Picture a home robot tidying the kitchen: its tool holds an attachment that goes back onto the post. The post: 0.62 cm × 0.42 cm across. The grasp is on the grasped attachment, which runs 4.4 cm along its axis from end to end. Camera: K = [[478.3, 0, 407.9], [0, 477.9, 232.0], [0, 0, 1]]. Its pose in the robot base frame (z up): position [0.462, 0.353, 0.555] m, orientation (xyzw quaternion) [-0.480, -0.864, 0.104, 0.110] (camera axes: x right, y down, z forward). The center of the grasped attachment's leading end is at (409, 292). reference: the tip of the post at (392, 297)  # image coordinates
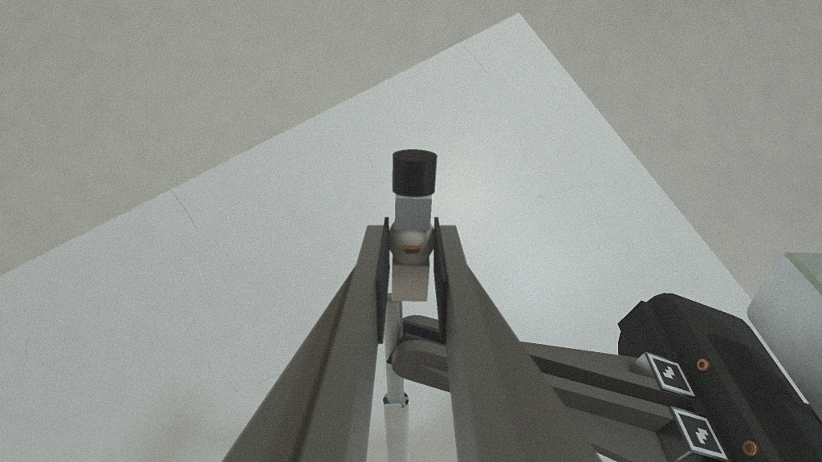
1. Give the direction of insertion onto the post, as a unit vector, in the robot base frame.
[0.46, 0.37, -0.80]

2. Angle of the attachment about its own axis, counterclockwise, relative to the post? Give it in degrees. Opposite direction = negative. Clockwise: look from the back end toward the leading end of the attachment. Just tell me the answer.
1

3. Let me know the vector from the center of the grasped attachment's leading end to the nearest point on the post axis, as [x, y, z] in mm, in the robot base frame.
[0.2, -5.8, -2.6]

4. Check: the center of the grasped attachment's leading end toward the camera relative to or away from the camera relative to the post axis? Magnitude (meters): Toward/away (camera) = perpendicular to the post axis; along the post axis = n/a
Toward, 0.0037 m

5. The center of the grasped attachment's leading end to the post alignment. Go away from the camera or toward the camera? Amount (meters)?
Away, 0.0037 m

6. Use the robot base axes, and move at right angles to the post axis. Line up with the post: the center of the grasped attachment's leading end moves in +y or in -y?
-y

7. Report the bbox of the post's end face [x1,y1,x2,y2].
[382, 292, 402, 302]

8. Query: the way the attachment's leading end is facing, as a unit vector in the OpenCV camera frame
[-0.03, 0.81, 0.58]

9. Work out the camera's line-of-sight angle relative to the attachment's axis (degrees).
47°

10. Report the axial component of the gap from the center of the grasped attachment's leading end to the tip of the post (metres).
0.0059 m

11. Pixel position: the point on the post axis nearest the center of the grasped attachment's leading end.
(391, 283)

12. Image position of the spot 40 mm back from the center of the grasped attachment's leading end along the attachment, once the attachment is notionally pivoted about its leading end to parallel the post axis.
(408, 172)

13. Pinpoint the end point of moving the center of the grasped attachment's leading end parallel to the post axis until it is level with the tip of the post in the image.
(409, 306)
